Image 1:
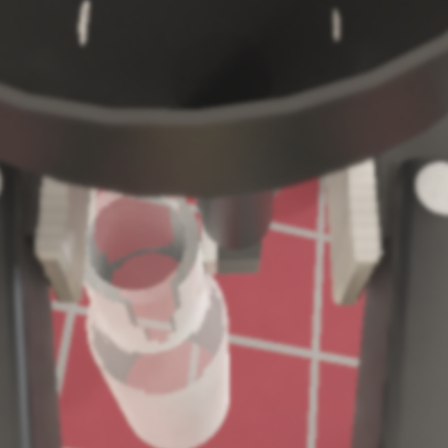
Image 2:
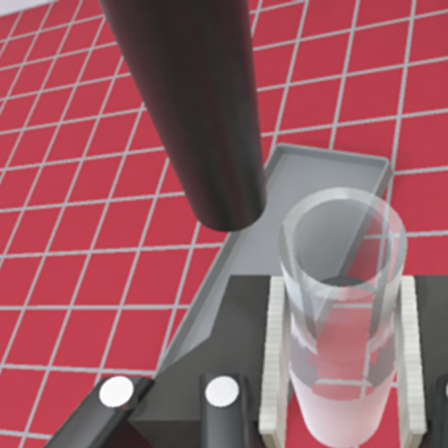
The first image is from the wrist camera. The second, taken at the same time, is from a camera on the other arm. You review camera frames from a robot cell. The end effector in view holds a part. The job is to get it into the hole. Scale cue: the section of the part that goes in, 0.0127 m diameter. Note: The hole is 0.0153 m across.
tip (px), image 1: (236, 215)
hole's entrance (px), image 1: (136, 240)
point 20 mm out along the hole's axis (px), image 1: (122, 189)
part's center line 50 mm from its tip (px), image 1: (216, 25)
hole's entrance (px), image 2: (342, 241)
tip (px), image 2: (229, 199)
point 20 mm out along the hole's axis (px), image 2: (342, 153)
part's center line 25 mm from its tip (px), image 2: (187, 40)
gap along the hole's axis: 10.0 mm
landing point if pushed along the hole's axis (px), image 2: (241, 238)
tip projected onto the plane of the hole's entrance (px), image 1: (236, 240)
